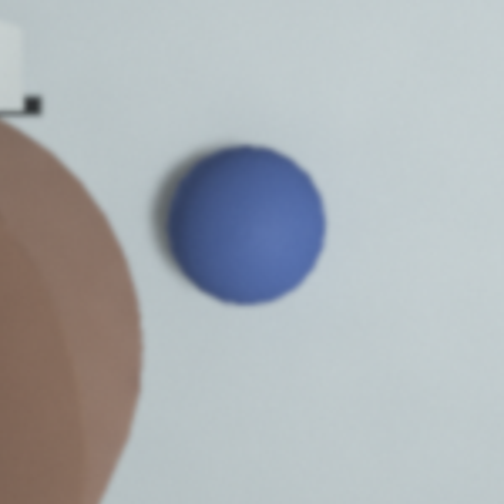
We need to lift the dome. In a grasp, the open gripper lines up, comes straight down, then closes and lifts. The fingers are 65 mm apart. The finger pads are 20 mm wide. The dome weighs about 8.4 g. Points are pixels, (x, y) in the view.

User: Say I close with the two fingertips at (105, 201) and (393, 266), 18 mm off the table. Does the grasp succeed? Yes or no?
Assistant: No
